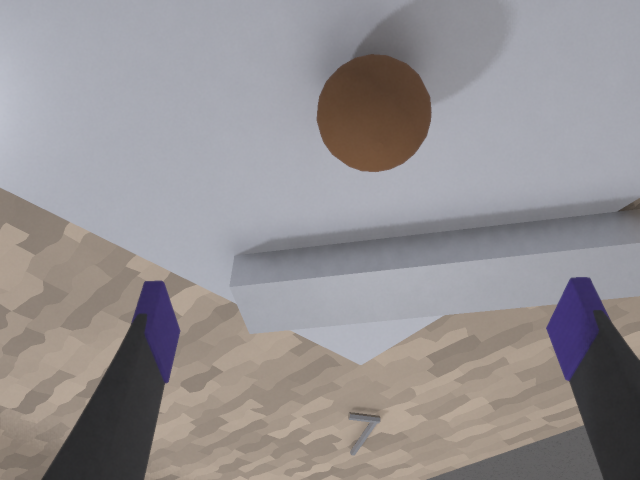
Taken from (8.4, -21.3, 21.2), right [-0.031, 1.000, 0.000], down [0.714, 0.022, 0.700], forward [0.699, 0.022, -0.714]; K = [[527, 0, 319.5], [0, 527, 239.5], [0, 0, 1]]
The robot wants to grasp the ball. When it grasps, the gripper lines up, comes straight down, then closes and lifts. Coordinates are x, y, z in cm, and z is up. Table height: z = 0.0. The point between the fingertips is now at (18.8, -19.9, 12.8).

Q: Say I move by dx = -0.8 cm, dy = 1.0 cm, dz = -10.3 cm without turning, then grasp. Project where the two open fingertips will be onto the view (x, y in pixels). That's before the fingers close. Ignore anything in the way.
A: (249, 80) and (503, 78)

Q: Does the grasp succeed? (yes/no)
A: yes

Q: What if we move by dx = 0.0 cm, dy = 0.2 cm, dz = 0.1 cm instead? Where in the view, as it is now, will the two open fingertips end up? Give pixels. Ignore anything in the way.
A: (181, 309) and (566, 306)
